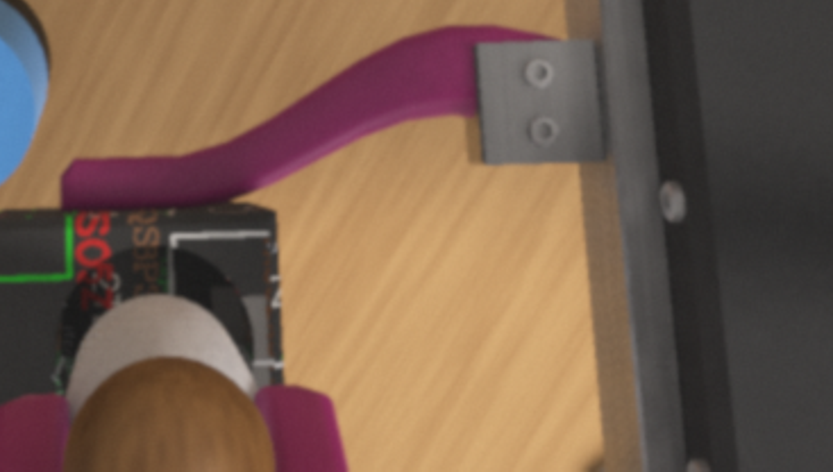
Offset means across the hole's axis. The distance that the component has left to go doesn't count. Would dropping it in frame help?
No
